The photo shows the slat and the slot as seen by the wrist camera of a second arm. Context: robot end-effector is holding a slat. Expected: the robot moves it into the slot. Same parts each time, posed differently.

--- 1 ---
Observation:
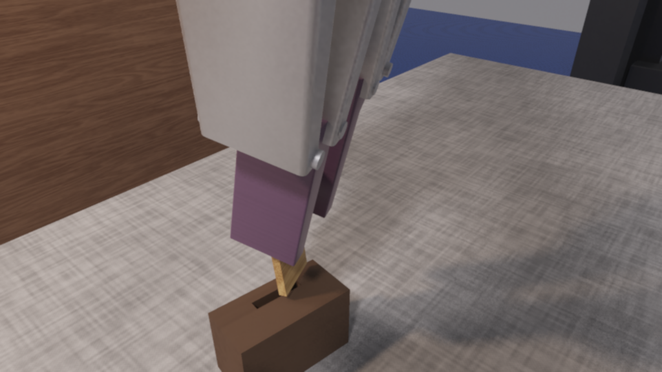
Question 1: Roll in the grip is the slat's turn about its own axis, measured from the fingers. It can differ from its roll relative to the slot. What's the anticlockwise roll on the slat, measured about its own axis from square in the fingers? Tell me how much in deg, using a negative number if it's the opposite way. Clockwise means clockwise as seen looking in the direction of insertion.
0.0

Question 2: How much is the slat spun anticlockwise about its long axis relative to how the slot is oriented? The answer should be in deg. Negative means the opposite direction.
29.7

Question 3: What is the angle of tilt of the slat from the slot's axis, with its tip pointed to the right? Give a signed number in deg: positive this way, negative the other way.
5.5
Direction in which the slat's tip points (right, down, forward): [0.09, 0.84, 0.54]

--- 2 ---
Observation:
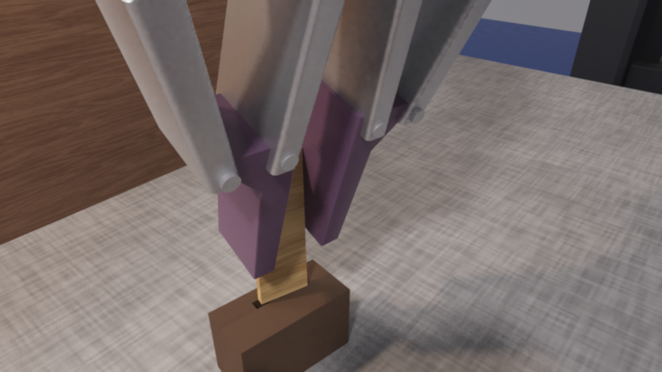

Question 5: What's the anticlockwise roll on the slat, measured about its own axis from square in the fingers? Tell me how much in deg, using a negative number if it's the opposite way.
-7.8

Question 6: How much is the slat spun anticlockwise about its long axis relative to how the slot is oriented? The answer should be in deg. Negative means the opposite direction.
-7.8

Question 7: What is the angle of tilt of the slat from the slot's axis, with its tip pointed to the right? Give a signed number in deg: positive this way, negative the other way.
0.2
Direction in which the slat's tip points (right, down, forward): [0.00, 0.86, 0.51]

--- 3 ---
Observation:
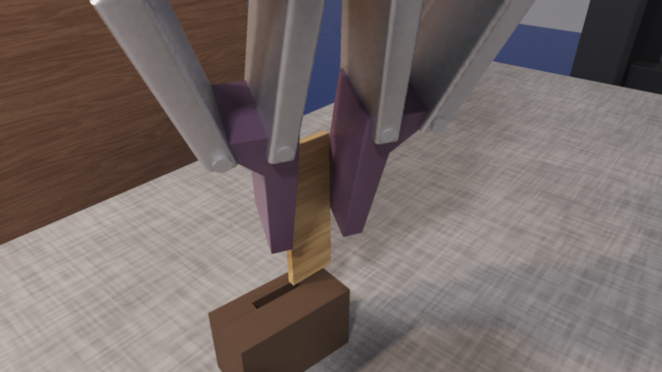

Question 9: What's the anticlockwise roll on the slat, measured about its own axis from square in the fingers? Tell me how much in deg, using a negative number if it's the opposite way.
21.1

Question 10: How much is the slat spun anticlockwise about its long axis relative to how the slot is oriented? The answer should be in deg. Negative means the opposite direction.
1.9

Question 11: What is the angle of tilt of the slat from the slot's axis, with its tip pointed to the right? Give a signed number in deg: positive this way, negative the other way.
0.8
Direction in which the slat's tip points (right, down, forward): [0.01, 0.83, 0.55]

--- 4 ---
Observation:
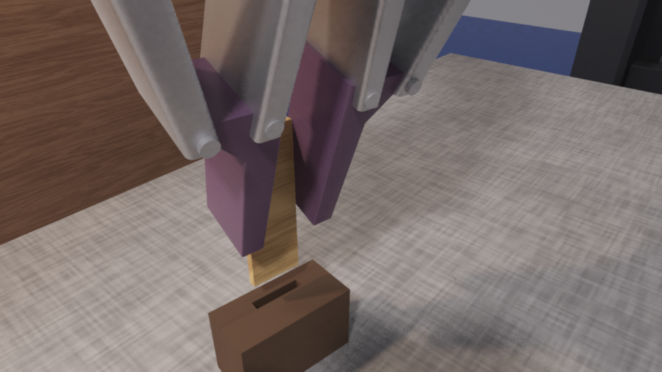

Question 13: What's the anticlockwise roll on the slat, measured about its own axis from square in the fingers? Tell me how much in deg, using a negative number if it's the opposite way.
1.4

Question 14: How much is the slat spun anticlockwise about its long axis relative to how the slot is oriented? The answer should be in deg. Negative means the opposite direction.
0.0

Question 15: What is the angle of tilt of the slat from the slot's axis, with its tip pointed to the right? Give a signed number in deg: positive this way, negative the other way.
0.0
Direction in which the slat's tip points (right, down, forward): [0.00, 0.85, 0.53]

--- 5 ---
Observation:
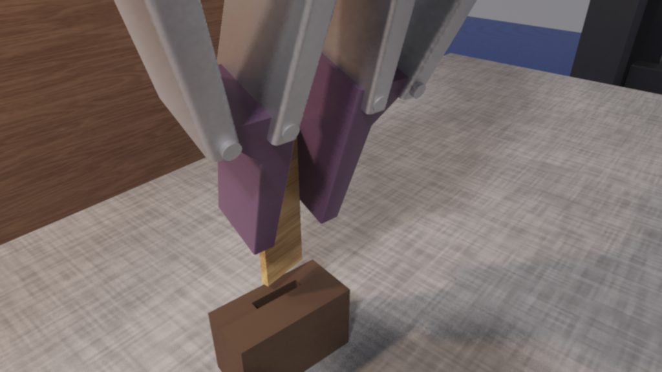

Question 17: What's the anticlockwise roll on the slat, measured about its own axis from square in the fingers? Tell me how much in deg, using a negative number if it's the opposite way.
13.3

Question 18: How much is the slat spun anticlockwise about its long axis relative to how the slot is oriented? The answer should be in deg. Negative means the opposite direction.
13.3

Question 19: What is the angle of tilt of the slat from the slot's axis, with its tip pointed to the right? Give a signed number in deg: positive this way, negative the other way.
0.0
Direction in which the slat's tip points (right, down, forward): [0.00, 0.85, 0.52]

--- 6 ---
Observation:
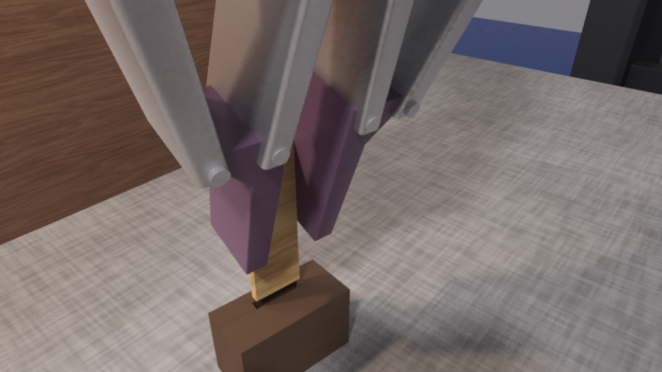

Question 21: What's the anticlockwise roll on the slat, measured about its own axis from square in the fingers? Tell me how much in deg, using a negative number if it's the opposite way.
0.0

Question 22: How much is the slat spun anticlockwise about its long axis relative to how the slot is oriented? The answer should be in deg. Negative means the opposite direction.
0.0

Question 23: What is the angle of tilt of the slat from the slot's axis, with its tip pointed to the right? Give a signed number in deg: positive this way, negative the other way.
0.0
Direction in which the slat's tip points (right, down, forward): [0.00, 0.85, 0.52]

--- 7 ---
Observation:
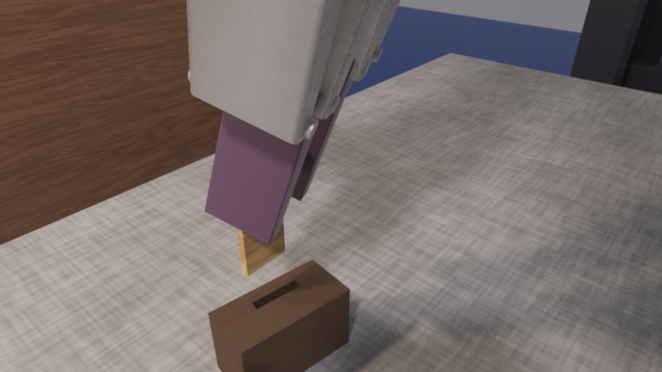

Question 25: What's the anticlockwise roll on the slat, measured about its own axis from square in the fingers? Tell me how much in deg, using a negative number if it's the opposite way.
-21.0

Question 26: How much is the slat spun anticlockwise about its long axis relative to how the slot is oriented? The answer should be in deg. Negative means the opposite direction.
10.6

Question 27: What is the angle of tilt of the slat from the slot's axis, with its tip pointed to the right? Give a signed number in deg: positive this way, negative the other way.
0.0
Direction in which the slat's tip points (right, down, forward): [0.00, 0.85, 0.52]

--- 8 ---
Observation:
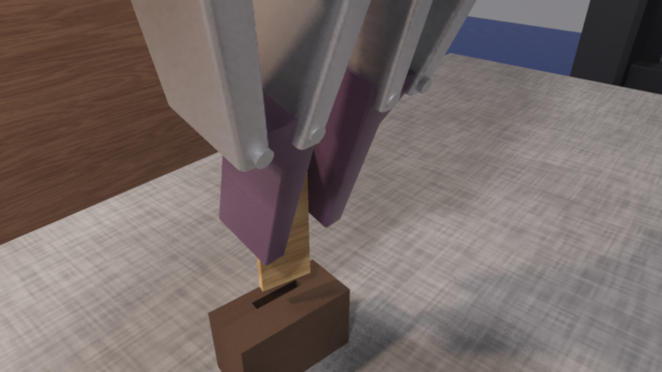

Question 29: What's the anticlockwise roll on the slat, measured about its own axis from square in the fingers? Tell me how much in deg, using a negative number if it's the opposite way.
-16.1

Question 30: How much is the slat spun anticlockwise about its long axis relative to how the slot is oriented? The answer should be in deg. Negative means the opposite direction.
-7.7

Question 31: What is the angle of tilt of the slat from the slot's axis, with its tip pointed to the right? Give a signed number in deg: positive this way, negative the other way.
0.0
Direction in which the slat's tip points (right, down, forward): [0.00, 0.85, 0.52]
